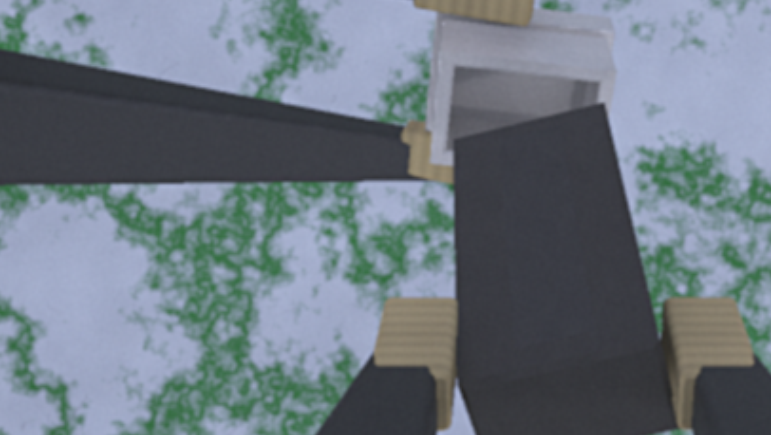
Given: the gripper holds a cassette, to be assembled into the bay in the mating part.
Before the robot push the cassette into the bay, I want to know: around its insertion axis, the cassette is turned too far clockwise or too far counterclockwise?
Too far counterclockwise
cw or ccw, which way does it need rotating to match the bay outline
cw
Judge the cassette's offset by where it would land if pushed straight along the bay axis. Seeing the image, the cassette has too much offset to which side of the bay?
The right
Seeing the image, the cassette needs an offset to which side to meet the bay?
The left
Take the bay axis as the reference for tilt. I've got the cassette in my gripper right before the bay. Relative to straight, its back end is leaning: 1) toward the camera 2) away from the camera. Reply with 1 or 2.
2
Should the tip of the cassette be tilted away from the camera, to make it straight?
Yes
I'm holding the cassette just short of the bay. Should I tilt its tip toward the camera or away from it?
Away from the camera.
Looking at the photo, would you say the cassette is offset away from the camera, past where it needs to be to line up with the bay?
No
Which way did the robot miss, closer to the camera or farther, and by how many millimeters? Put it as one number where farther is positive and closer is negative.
-2.9 mm
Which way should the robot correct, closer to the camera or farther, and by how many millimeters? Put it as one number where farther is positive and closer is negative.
+2.9 mm
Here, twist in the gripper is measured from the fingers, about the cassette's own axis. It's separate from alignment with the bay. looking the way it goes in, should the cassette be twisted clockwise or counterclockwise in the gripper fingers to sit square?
clockwise
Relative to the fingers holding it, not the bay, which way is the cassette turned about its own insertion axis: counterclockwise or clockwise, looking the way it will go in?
Counterclockwise
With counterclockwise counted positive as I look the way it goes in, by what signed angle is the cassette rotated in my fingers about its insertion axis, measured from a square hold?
14.0°
